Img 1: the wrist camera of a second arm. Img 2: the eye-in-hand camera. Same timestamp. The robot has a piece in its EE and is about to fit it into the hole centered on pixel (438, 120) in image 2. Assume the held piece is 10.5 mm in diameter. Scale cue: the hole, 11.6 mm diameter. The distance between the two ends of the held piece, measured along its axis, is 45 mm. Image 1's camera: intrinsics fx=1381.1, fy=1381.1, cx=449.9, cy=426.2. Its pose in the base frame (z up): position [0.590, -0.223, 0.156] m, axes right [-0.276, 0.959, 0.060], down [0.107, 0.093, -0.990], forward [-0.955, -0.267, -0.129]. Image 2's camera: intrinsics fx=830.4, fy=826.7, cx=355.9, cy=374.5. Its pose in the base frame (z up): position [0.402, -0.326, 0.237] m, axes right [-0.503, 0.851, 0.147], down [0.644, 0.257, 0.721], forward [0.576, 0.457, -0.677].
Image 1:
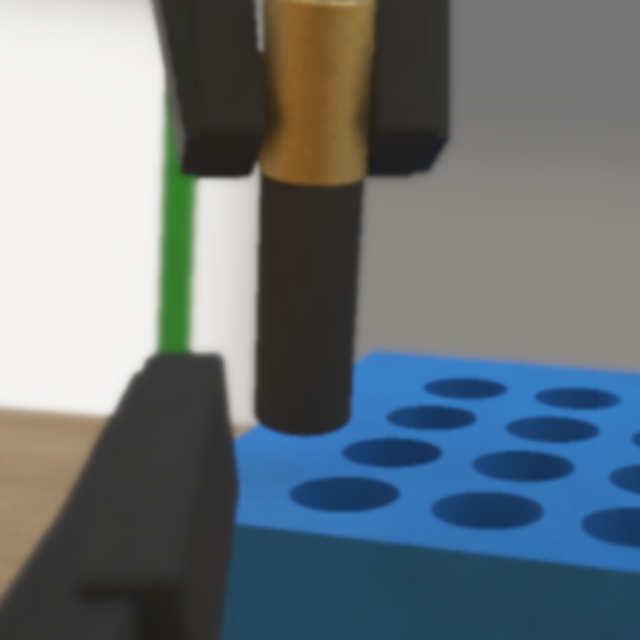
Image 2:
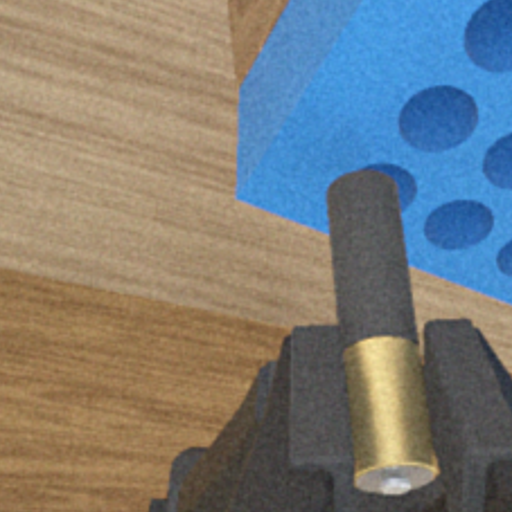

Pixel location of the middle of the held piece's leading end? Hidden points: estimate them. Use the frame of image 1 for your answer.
(301, 417)

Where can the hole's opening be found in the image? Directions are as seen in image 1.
(392, 452)

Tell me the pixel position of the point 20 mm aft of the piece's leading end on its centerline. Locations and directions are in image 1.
(309, 237)

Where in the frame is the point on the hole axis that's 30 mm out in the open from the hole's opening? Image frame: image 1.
(393, 188)

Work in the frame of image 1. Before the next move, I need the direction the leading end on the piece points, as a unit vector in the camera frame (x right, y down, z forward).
[-0.08, 0.90, 0.43]

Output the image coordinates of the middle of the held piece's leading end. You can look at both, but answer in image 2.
(361, 191)

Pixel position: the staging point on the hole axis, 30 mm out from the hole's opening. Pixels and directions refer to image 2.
(468, 275)

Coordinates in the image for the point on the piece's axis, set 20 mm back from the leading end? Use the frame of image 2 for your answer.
(375, 310)

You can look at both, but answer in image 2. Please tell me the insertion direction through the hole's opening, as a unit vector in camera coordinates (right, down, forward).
[-0.06, -0.81, 0.58]

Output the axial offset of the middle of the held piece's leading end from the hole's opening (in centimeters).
0.67

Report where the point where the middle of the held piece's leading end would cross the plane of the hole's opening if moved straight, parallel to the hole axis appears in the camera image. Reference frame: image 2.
(358, 160)

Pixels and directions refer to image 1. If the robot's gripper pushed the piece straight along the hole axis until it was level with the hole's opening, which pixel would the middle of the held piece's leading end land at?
(302, 476)

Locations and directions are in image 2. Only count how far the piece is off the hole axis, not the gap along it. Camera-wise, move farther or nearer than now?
Nearer

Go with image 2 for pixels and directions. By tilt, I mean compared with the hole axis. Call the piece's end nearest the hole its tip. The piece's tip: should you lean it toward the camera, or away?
away

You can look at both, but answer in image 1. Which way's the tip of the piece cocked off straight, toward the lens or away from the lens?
Away

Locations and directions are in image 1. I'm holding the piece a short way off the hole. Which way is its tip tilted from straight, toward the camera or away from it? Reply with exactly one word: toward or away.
away
